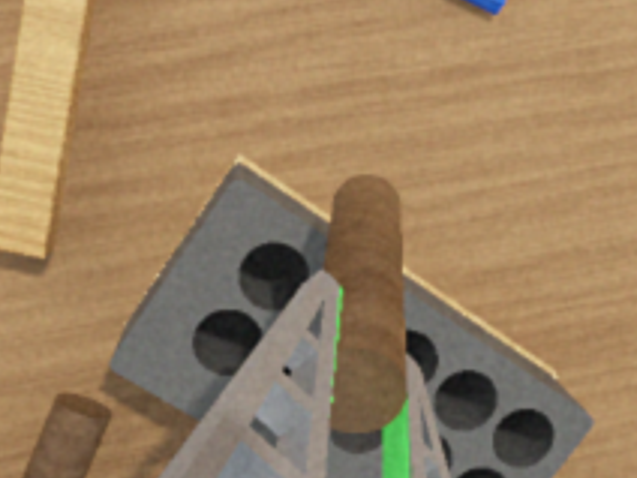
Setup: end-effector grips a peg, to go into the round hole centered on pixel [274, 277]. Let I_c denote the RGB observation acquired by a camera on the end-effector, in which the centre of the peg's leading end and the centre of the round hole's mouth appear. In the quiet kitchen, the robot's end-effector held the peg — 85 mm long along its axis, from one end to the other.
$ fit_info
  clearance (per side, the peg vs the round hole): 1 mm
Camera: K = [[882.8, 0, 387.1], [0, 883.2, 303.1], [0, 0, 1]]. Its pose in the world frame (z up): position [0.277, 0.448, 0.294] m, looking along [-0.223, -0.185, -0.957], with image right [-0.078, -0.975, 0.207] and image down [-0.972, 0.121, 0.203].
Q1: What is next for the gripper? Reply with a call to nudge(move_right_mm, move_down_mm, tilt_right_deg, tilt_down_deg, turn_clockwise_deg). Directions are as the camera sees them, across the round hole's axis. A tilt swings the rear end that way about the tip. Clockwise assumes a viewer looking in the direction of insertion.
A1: nudge(-23.6, 21.3, 9, -12, 0)

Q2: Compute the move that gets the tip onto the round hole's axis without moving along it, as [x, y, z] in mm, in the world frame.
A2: [-19.6, 24.9, -2.7]

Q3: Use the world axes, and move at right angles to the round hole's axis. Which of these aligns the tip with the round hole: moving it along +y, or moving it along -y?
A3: +y

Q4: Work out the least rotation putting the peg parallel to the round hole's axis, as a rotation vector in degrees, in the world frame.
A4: [10, 11, 0]

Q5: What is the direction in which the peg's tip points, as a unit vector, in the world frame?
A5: [0.26, -0.22, -0.94]

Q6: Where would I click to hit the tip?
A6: (366, 206)

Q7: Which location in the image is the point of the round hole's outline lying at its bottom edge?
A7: (275, 311)

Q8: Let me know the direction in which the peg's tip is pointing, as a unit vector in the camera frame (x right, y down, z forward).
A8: [0.00, -0.47, 0.88]

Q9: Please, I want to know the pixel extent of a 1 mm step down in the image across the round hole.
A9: 3.5

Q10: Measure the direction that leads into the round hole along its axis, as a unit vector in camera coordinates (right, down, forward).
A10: [-0.16, -0.27, 0.95]

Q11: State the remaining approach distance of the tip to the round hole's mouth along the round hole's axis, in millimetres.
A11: Unclear from nearly end-on: roughly 11 to 36 mm. A side view would settle it.
